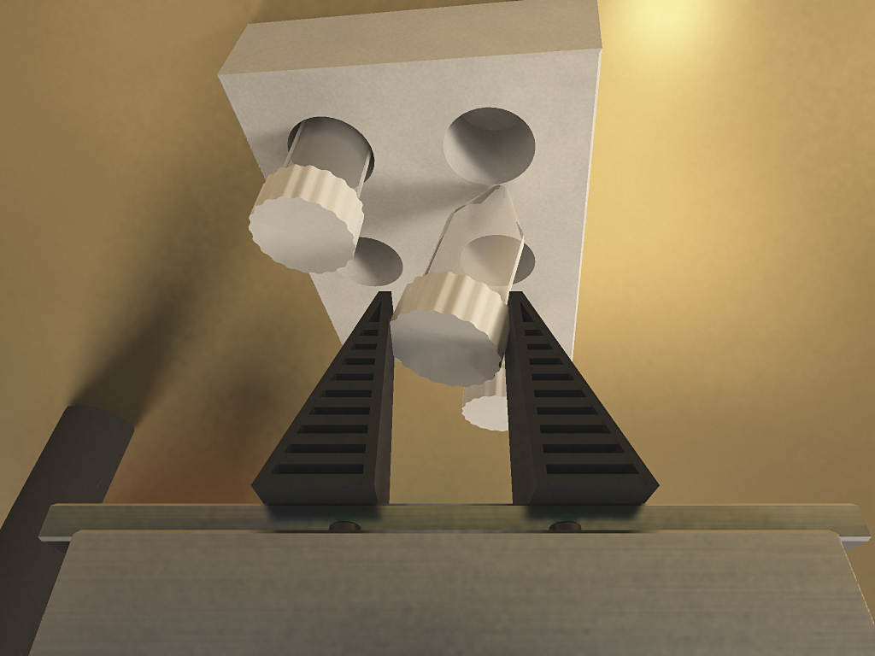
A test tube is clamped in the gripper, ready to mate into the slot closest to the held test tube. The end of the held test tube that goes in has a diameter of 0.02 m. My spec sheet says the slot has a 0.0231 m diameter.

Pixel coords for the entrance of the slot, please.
(488,148)
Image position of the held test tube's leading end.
(499,192)
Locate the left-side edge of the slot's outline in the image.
(443,145)
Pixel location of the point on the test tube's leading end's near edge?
(500,185)
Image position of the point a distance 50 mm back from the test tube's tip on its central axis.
(448,334)
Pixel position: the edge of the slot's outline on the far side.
(486,184)
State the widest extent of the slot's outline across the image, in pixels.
92 px
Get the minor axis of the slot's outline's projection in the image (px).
77 px
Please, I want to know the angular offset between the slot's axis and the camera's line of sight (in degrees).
36.6 deg
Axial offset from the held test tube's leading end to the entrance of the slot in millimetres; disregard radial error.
2.3 mm
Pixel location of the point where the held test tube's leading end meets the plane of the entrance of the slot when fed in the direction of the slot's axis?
(500,187)
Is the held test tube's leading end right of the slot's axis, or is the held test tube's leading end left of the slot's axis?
right
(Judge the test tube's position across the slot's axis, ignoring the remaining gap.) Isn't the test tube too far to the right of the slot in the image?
Yes
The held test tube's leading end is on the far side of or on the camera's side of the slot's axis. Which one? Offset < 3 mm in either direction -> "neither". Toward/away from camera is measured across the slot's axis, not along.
far side
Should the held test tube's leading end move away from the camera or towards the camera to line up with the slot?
towards
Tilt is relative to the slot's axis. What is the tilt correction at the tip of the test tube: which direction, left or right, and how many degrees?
Left, 10.0°
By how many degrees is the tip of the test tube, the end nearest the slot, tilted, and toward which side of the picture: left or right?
10.0° to the right
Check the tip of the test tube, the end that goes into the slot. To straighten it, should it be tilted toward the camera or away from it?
Toward the camera
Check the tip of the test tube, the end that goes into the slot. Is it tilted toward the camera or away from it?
Away from it
